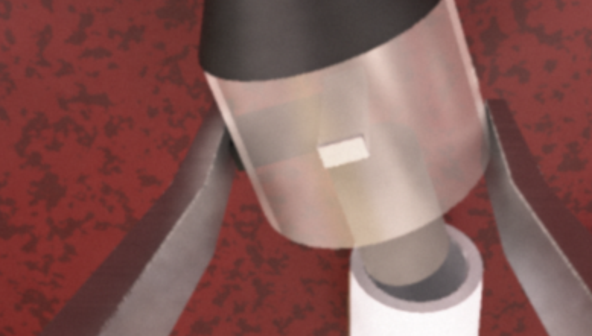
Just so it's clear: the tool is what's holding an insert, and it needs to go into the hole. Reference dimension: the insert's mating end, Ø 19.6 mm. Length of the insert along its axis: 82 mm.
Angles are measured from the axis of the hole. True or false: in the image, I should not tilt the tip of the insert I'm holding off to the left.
False
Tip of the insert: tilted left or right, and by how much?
Right by 17°
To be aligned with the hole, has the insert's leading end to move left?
no
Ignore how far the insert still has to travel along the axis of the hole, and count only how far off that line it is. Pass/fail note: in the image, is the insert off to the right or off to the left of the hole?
Off to the left
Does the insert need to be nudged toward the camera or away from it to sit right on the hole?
Away from it
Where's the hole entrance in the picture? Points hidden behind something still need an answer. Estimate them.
(416, 261)
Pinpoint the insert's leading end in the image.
(407, 252)
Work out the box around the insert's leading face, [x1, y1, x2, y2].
[367, 222, 448, 285]
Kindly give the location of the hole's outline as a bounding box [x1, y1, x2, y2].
[366, 227, 466, 300]
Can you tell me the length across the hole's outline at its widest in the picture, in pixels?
101
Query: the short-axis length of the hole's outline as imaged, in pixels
73
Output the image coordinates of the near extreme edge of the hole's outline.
(415, 300)
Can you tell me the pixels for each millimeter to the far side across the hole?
3.3
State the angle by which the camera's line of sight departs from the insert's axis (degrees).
50
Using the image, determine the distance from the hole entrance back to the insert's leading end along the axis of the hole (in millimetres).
3
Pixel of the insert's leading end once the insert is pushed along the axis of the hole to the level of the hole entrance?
(407, 262)
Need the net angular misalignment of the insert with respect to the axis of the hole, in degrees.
17
